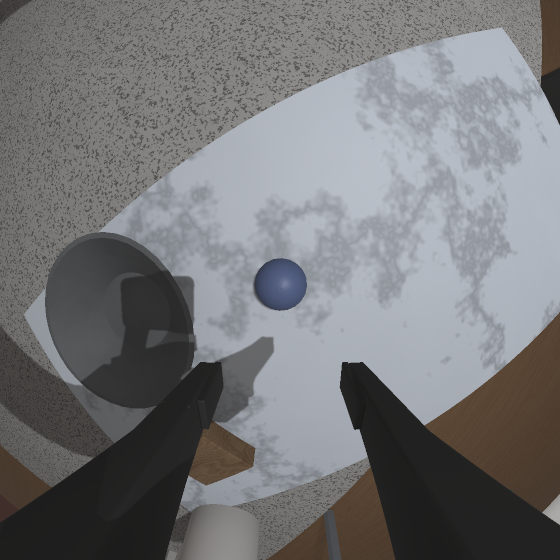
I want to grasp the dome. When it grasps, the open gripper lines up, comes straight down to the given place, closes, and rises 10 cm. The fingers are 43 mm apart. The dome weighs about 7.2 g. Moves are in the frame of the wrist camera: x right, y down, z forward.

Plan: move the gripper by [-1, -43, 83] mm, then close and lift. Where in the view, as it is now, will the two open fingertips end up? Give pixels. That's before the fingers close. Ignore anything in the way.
[246, 266] and [313, 266]

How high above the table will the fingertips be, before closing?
10 mm

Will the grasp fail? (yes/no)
yes
